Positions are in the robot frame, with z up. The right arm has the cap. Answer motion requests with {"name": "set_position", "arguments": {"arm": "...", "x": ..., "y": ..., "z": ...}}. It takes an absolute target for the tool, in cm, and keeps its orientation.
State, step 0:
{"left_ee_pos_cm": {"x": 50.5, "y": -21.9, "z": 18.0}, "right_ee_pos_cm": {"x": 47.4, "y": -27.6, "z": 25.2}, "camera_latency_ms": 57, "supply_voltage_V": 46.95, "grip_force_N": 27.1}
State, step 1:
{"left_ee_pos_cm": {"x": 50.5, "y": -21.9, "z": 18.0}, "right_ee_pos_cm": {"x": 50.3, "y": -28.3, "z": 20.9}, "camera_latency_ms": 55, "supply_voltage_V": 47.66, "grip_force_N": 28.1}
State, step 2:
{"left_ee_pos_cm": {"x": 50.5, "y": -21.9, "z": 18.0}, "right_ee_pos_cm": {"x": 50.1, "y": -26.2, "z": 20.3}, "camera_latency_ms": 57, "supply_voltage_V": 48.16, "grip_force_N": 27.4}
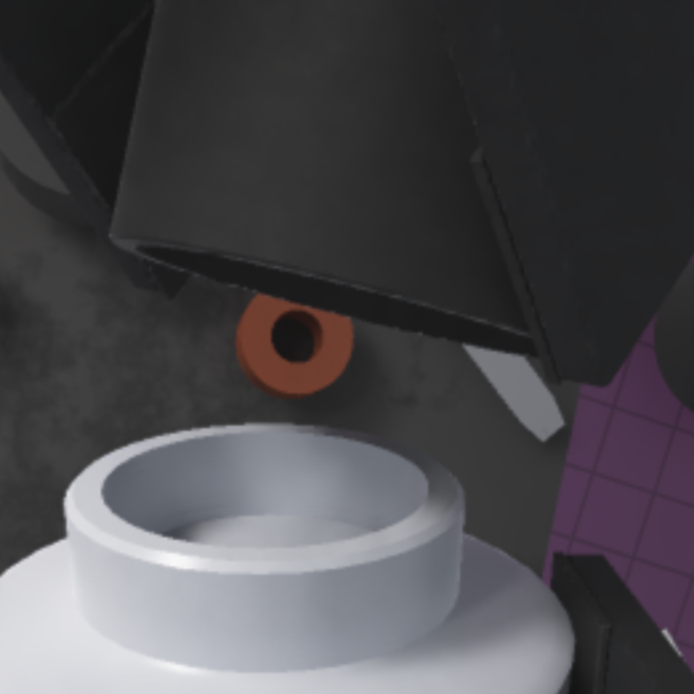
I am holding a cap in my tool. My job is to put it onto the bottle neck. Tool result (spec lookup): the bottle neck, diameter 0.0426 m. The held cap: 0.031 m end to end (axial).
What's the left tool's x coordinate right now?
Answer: 50.5

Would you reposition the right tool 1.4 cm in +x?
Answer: {"name": "set_position", "arguments": {"arm": "right", "x": 51.5, "y": -26.2, "z": 20.3}}
